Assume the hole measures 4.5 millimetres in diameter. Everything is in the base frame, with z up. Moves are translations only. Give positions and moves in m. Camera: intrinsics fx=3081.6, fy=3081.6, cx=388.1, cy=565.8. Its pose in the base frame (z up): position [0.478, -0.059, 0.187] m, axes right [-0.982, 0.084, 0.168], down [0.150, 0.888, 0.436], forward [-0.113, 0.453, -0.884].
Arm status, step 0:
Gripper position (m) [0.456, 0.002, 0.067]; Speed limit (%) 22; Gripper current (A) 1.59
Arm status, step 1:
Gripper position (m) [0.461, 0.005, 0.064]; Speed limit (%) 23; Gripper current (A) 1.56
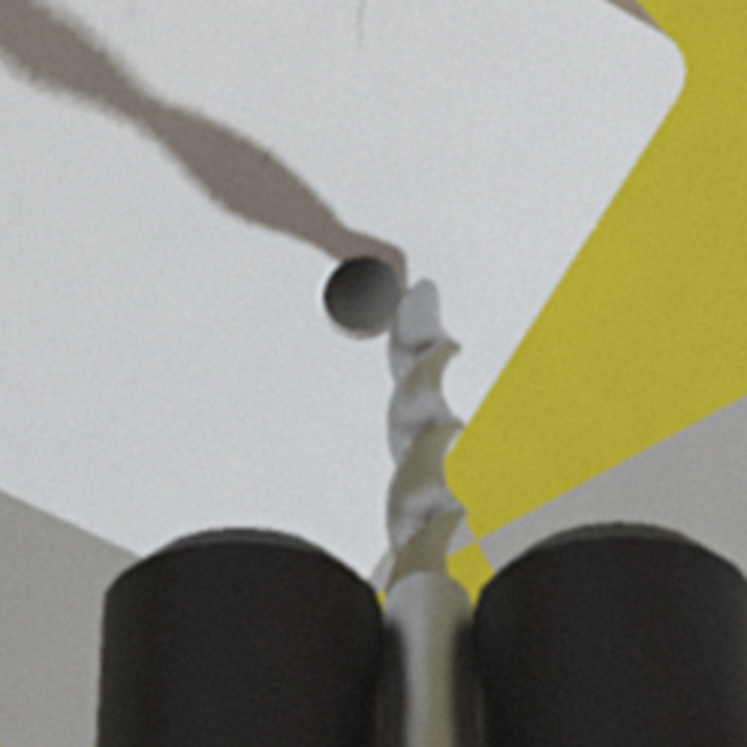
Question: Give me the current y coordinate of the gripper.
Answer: 0.005 m
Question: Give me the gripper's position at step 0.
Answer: [0.456, 0.002, 0.067]
